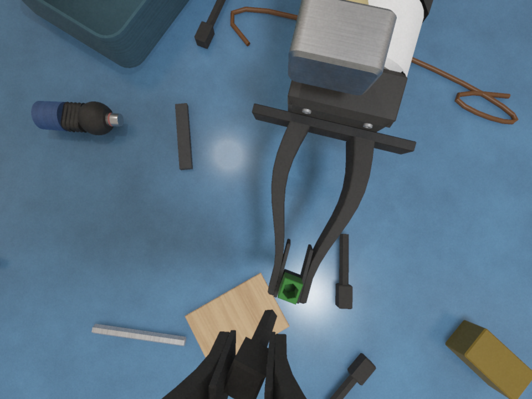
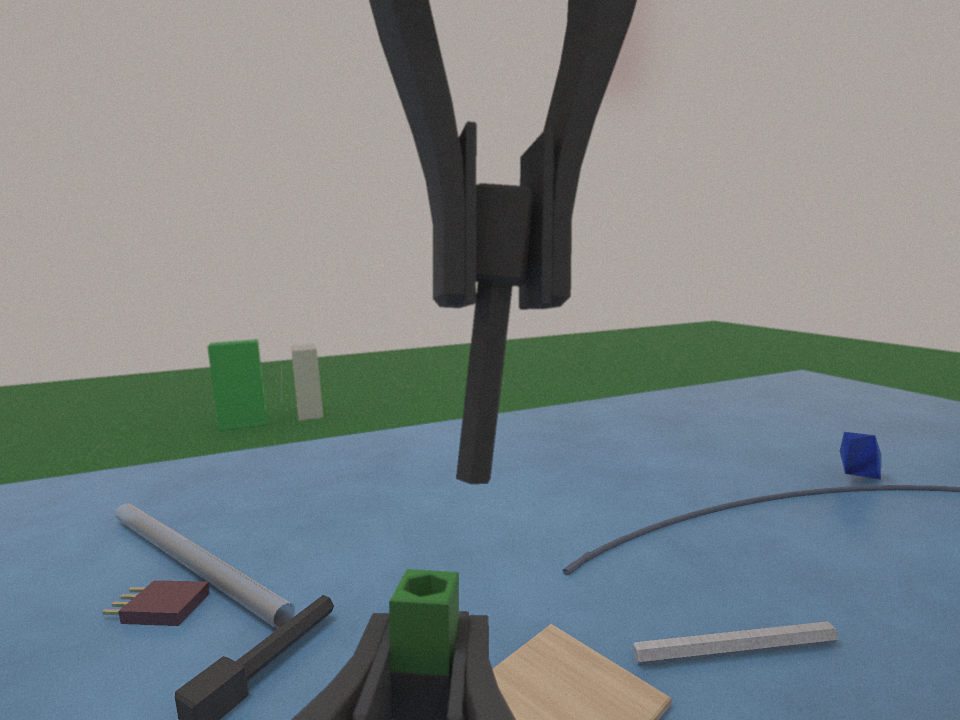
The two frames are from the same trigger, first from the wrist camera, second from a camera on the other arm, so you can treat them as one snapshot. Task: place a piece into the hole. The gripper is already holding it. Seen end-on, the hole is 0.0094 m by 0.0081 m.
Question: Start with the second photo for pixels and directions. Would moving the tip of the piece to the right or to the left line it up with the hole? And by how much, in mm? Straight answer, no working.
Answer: 9.8 mm left
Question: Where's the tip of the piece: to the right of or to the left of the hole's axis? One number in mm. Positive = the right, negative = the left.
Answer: 9.8
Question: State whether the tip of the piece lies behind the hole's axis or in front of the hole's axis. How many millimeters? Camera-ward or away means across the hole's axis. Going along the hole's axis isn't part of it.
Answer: 9.8 mm behind
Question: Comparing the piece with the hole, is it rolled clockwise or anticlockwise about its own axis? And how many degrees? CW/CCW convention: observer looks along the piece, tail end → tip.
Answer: 3° clockwise
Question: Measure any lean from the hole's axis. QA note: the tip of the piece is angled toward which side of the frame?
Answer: Left
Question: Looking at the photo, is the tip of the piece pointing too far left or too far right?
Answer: It's pointing too far left.
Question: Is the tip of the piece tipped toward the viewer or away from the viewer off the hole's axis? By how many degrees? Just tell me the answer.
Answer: 1° away
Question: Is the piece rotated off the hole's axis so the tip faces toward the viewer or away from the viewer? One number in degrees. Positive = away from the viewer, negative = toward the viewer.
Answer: 1
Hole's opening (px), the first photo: (290, 291)
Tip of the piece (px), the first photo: (269, 316)
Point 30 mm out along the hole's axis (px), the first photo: (292, 310)
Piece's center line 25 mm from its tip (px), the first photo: (261, 336)
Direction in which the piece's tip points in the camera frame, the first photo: [0.15, 0.05, 0.99]
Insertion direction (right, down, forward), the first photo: [0.05, 0.01, 1.00]
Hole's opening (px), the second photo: (426, 584)
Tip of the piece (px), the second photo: (473, 478)
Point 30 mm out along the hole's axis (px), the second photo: (425, 434)
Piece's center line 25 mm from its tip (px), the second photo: (486, 364)
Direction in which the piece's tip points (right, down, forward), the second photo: [-0.11, 0.99, 0.07]
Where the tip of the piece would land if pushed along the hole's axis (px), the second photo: (473, 561)
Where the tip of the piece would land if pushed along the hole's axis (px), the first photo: (270, 304)
